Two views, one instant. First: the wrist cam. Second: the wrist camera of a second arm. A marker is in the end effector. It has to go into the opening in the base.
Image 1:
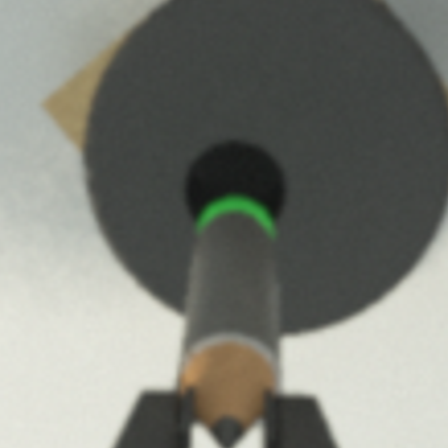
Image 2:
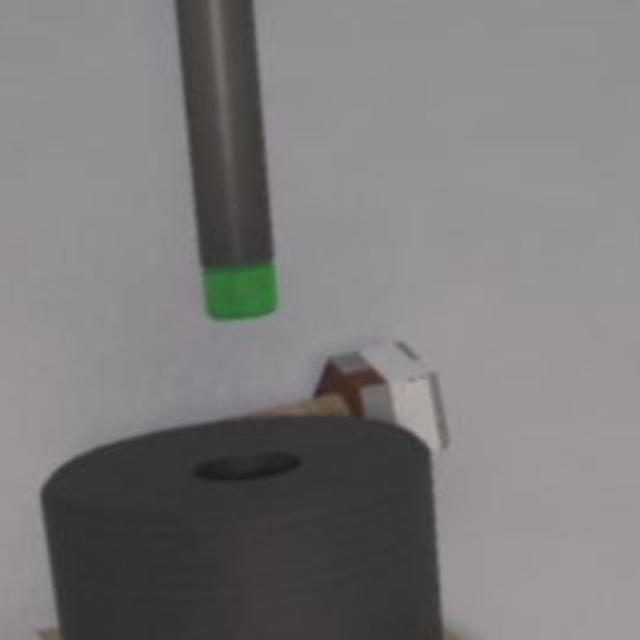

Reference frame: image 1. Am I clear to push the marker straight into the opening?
Yes. It's lined up and straight, so slide it straight in.
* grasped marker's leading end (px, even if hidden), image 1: (234, 234)
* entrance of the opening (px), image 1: (235, 191)
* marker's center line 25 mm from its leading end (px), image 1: (233, 275)
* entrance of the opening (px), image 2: (246, 466)
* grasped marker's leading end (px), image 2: (242, 315)
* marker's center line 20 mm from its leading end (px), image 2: (231, 194)
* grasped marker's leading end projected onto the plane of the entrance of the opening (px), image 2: (257, 465)
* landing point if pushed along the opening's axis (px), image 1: (239, 200)
